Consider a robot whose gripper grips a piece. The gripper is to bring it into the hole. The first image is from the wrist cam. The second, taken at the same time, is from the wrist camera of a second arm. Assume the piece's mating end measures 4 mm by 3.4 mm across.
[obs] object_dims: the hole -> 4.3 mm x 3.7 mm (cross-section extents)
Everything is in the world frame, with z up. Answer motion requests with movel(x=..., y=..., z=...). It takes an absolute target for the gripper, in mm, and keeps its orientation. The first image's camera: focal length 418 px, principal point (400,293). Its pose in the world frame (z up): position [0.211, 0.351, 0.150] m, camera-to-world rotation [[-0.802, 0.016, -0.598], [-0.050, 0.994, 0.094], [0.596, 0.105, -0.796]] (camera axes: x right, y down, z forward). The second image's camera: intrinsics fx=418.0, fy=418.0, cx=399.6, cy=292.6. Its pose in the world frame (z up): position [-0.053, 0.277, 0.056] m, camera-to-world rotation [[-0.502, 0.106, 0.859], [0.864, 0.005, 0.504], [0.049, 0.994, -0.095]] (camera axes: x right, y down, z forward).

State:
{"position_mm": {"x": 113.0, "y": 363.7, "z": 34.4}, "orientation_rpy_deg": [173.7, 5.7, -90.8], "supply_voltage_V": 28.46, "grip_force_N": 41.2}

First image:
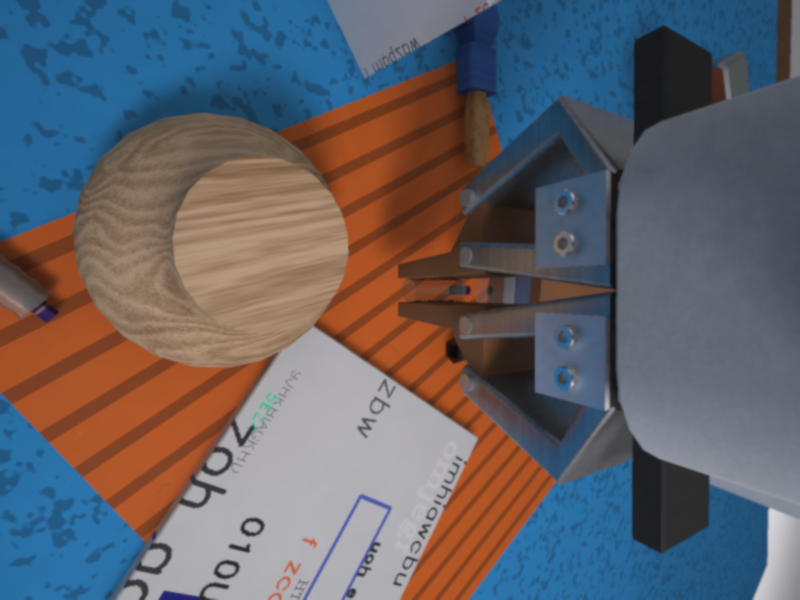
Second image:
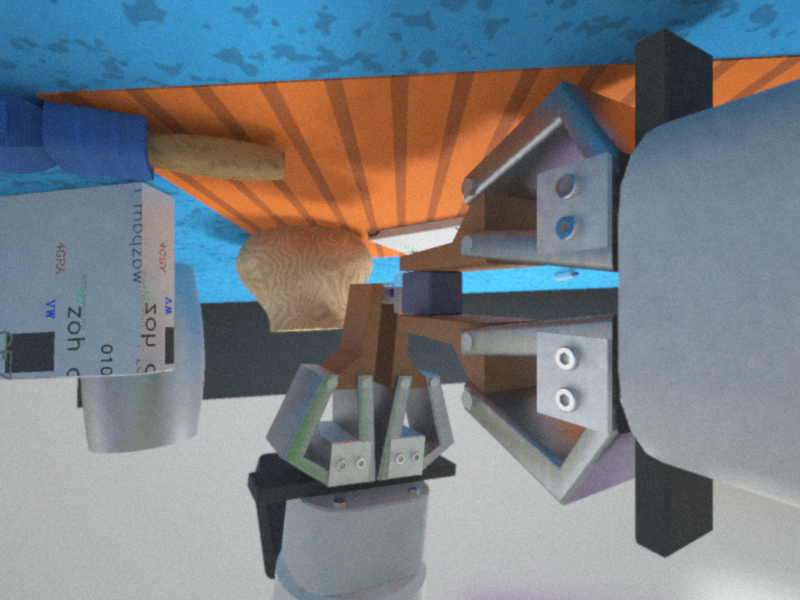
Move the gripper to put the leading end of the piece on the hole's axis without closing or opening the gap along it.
movel(x=113.0, y=363.7, z=34.4)
